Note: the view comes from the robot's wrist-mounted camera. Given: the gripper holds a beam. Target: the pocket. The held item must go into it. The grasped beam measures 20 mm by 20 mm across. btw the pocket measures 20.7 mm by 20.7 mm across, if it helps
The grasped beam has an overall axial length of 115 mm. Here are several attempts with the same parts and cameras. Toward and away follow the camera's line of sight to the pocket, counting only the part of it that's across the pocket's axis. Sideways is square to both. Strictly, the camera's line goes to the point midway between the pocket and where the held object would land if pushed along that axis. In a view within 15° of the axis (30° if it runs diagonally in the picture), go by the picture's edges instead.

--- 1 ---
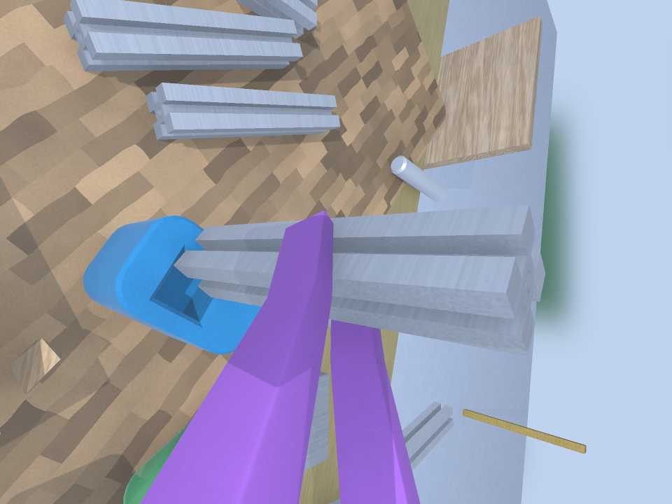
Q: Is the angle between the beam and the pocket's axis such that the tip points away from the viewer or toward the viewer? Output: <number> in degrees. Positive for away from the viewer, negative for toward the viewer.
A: -2

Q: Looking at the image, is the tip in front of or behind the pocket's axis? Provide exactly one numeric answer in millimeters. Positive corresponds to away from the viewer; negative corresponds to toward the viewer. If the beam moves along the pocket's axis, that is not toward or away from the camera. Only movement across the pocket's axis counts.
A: 5

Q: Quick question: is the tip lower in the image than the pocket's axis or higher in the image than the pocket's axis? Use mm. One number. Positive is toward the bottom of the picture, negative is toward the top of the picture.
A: -10

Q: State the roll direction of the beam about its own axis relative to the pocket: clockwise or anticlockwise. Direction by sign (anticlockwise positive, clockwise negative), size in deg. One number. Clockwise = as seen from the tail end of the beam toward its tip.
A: -8
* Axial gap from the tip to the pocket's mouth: 1 mm

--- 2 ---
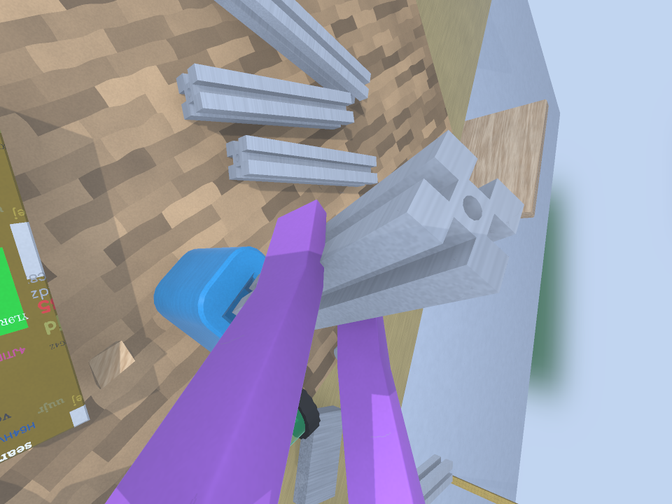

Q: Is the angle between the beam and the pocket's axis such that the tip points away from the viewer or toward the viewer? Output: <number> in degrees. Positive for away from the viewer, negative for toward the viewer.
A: 21

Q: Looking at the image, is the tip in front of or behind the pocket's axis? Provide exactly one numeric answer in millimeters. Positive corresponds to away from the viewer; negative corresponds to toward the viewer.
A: 1

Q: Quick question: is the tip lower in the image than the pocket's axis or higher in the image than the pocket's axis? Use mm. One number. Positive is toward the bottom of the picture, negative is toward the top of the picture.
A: -2

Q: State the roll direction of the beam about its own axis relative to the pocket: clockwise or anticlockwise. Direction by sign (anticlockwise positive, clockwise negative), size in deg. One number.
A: 1
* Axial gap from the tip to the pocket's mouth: 4 mm

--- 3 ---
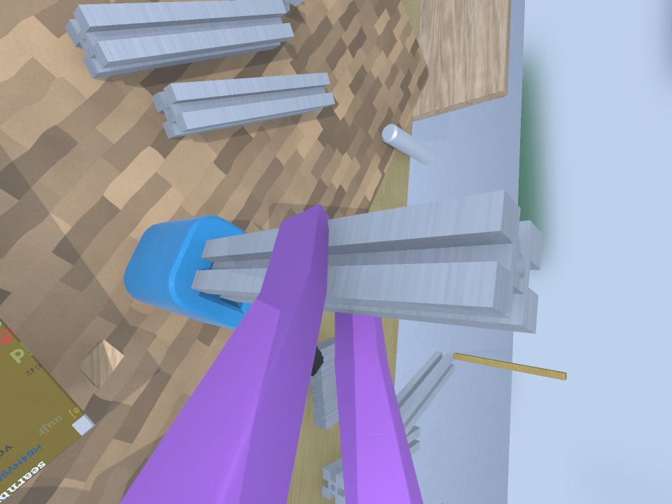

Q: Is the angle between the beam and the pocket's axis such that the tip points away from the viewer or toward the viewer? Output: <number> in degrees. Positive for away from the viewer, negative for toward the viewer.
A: 6

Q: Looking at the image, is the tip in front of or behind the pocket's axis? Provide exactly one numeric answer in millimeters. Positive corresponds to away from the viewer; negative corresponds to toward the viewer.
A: -7

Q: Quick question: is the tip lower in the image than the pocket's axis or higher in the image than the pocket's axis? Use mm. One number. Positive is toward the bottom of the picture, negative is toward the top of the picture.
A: -3

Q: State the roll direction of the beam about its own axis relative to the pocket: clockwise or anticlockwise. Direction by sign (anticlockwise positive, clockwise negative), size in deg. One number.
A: 5
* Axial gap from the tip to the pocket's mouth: 2 mm

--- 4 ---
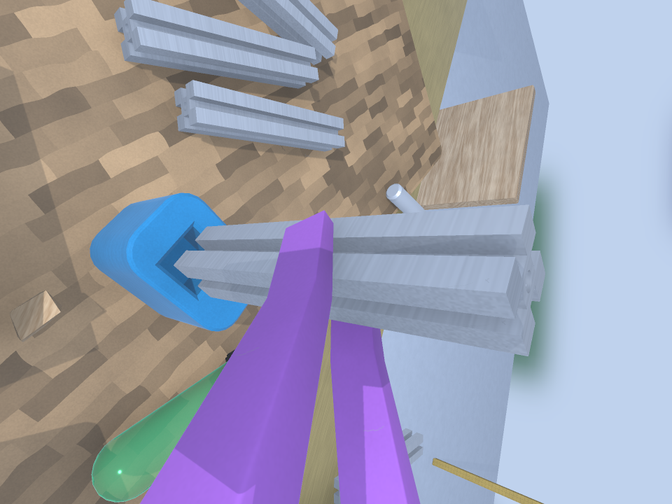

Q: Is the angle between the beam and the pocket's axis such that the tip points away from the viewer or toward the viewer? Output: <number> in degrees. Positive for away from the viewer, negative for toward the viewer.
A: 0

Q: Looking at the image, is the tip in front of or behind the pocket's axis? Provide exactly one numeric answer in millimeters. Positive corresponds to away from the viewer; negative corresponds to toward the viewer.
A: 0

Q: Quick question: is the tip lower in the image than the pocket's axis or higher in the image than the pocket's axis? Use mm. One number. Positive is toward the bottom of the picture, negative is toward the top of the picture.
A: 0

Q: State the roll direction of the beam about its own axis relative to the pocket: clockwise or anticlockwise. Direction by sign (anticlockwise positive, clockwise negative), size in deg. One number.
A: 0
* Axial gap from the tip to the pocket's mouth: 9 mm

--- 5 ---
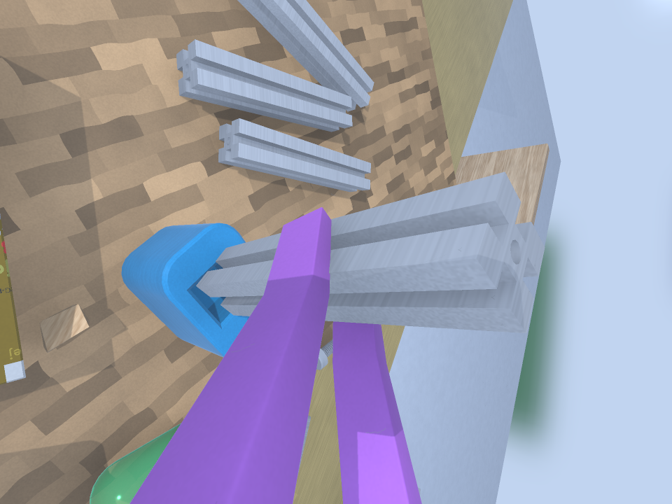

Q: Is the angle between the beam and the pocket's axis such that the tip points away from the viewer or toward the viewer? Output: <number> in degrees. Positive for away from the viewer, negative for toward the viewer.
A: 8

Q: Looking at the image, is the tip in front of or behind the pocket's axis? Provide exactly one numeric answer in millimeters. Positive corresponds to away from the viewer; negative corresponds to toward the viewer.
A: -1

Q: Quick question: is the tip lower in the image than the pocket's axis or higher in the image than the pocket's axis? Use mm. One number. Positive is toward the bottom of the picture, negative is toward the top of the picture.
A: -4

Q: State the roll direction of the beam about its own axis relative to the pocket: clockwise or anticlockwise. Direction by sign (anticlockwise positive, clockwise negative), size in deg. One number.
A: 8
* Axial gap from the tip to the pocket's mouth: 4 mm

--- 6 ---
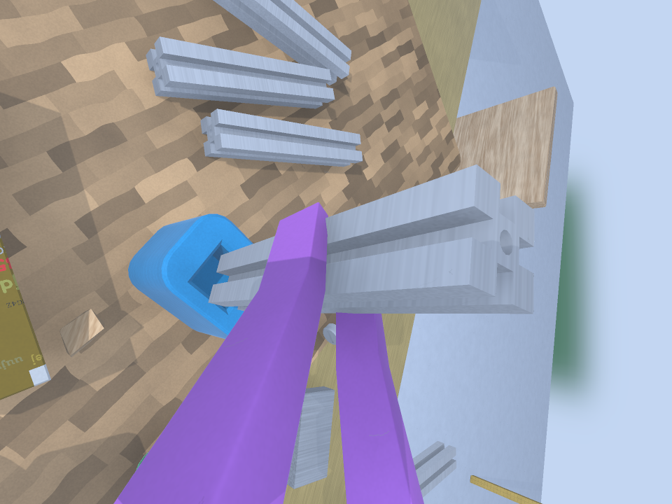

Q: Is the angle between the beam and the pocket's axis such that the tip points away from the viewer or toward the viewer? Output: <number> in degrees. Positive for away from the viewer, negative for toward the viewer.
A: 7

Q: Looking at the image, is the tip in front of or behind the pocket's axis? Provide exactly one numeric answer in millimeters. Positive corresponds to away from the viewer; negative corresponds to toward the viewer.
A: 0

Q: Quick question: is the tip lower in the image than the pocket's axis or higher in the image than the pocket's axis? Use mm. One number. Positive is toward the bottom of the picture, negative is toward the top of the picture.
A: 3

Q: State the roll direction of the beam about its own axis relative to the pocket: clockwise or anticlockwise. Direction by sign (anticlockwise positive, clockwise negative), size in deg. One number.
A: 23
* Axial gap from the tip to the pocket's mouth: 10 mm

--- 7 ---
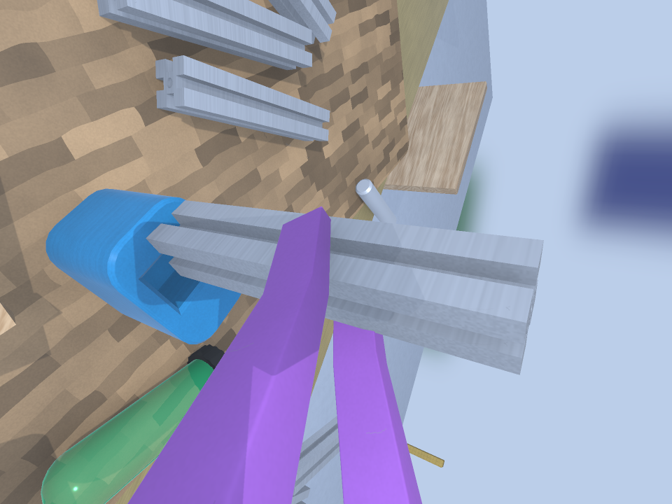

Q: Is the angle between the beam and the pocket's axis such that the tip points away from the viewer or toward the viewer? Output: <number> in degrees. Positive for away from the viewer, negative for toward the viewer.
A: 1

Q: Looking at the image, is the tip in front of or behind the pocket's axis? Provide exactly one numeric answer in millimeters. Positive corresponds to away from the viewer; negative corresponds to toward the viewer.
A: -5

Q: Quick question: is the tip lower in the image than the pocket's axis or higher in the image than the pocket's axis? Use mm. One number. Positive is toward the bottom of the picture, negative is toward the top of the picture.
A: -13

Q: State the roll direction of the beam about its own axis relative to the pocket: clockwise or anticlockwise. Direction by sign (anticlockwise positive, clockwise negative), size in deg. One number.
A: -3
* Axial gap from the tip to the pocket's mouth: 0 mm

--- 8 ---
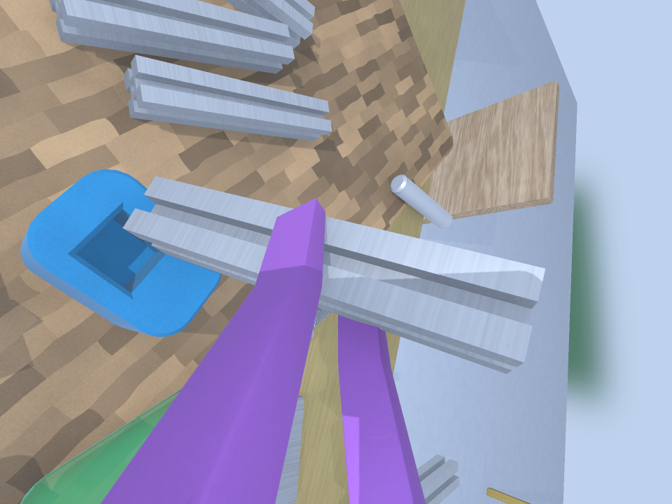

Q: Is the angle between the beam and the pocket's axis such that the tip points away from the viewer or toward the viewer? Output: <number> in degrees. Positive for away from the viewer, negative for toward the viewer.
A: -14

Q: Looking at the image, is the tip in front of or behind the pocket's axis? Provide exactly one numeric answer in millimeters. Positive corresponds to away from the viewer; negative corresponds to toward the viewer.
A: 12

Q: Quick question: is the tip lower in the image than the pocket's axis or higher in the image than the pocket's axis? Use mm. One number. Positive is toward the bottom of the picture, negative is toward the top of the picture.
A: -6

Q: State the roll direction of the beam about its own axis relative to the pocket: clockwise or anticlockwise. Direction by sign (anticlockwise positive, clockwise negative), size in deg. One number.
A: 14

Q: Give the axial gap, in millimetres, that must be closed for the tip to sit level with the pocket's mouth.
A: Can't tell exactly when looking along the axis: probably 0 to 12 mm. A side view would help.
